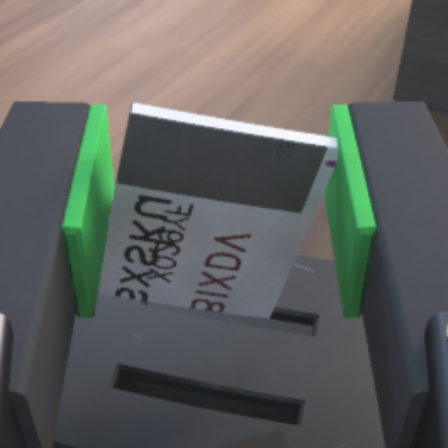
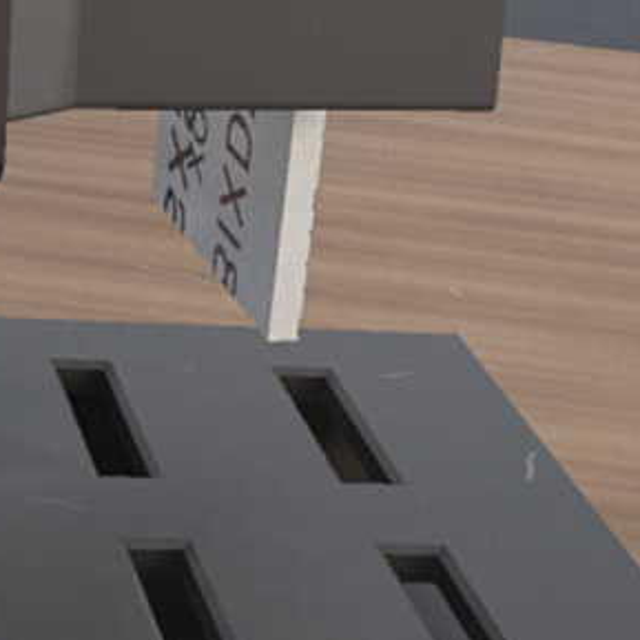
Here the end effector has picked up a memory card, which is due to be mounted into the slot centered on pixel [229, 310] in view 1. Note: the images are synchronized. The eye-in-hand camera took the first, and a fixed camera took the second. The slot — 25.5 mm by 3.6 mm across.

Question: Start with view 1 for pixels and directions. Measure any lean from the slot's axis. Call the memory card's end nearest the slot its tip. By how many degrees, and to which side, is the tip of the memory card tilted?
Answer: 9° to the left

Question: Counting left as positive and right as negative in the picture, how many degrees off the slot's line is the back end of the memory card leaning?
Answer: -9°

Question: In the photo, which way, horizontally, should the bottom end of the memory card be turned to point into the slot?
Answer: Right

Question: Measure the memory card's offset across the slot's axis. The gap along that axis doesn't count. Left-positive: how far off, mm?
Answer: 6.7 mm

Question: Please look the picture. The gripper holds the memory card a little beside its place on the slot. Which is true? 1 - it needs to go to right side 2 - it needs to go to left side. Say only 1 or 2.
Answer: 1

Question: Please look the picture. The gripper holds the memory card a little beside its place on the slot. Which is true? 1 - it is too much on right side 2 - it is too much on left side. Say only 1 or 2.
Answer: 2

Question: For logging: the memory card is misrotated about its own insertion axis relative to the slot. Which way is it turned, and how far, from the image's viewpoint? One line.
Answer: counterclockwise 12 degrees

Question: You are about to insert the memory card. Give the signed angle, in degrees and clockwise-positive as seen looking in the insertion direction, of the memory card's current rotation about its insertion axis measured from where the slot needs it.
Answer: -12°

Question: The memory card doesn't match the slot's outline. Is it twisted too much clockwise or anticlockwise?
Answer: anticlockwise

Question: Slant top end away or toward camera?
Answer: away

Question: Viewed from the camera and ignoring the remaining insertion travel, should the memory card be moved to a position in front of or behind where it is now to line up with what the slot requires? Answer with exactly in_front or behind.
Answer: behind

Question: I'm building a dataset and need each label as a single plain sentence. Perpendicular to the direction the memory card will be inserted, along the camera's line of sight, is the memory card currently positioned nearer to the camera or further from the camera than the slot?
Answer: It is positioned nearer to the camera.

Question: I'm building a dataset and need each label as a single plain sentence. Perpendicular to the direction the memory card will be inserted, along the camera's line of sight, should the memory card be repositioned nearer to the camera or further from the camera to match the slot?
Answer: It should be repositioned further from the camera.
